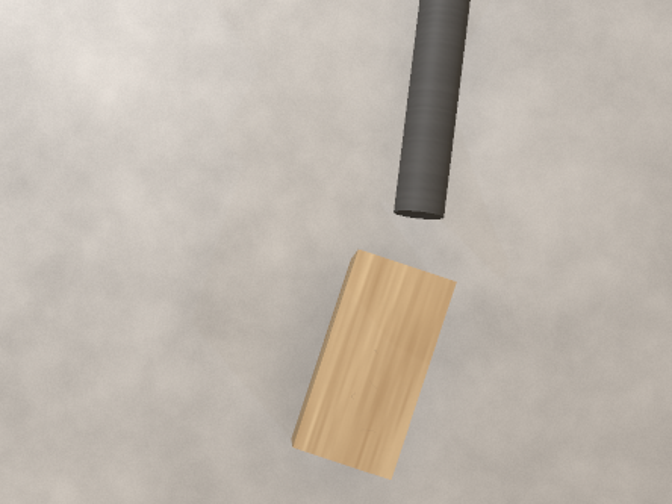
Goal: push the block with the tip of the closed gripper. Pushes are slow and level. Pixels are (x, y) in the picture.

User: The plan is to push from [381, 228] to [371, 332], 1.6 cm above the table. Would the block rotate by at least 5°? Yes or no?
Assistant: No
